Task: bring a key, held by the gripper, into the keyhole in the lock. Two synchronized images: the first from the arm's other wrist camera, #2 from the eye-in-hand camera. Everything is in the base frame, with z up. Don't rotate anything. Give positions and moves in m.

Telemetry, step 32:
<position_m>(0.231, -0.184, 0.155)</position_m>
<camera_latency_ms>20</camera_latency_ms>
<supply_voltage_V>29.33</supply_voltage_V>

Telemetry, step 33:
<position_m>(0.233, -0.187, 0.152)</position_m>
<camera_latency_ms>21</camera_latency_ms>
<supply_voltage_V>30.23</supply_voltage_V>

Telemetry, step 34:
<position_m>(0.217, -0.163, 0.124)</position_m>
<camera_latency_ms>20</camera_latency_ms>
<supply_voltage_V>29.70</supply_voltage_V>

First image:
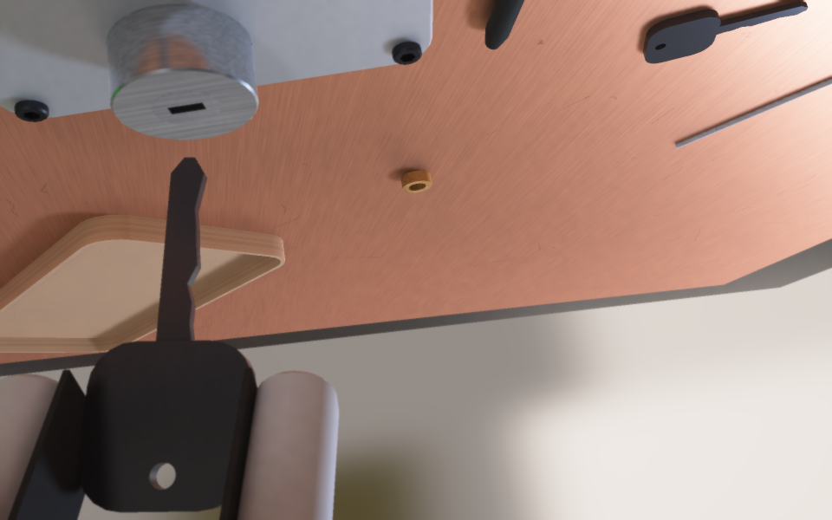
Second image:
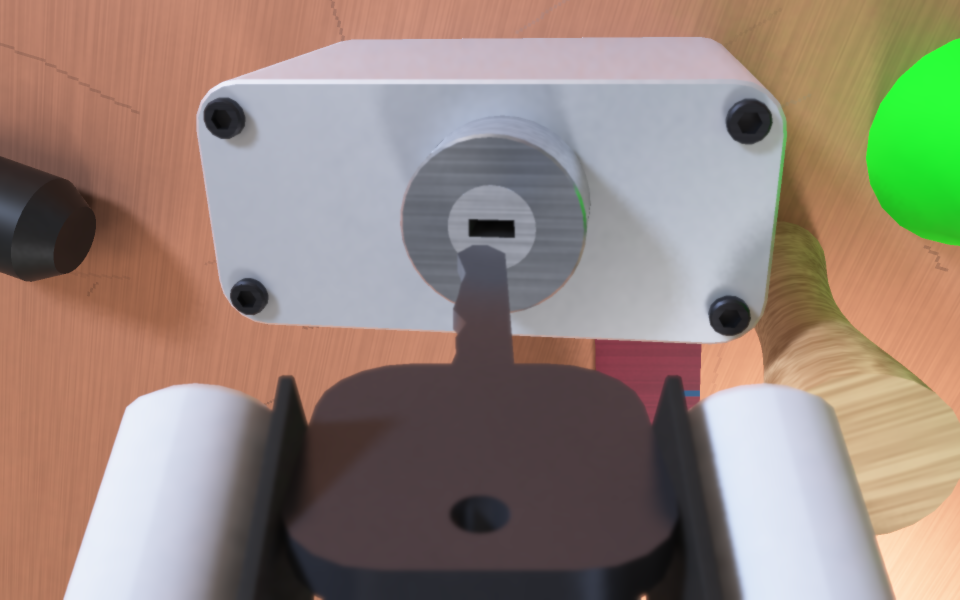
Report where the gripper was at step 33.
(0.233, -0.187, 0.152)
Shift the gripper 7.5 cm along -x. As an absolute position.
(0.142, -0.163, 0.124)
